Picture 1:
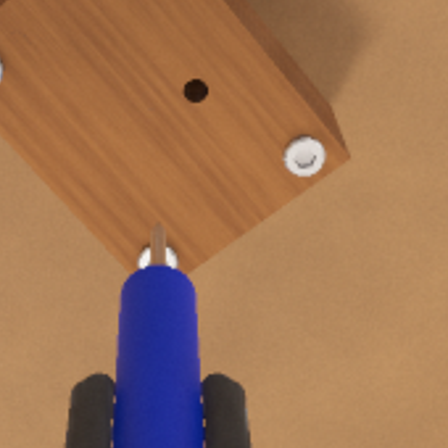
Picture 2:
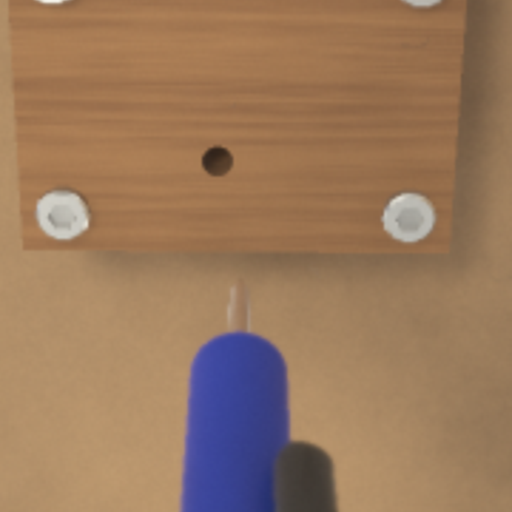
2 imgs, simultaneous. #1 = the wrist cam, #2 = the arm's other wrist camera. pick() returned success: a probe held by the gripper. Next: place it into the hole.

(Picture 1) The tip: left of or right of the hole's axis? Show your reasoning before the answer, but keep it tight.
Tip at (158, 222), hole at (195, 91)
Gap along the axis ≈ 45.2 mm
Pushed straight in, it lands at (158, 96)
Its miss has a component of 38.1 px left
Scale that way ≈ 6.33 px/mm
Offset = 38.1 / 6.33 = 6.0 mm
=> Left

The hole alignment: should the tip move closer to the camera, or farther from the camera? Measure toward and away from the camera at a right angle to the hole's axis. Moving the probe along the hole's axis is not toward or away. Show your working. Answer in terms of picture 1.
Picture 1: tip at (158, 222), hole at (195, 91)
Picture 2: tip at (240, 279), hole at (217, 161)
Let g be the gap along the axis, d the offset away from picture 1's camera, and s the offset to the right in picture 1
s ≈ -6.0 mm
In picture 1 it looks 15.7 mm out along the axis: 0.34 g + 0.94 d + 0.04 s = 15.7
In picture 2 it looks 11.2 mm out along the axis: 0.36 g - 0.51 d + 0.78 s = 11.2
Solving: g = 45.1 mm, d = 0.7 mm
=> Closer

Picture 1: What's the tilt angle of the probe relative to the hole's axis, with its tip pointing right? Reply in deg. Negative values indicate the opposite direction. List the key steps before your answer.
Tip at (158, 222)
30 mm back along its center line: (158, 353)
If it were straight, that would be at (158, 353)
The difference has a component of 0.1 px left
At about 9.93 px/mm, that's 0.1 / 9.93 = 0.0 mm
Its back end leans asin(0.0 / 30) = 0° that way
=> 0
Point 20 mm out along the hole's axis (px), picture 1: (199, 138)
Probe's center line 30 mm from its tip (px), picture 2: (238, 445)
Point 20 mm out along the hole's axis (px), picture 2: (214, 225)
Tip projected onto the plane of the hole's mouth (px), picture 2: (242, 122)

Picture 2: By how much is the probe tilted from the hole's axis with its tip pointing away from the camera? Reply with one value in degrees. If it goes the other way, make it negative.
0
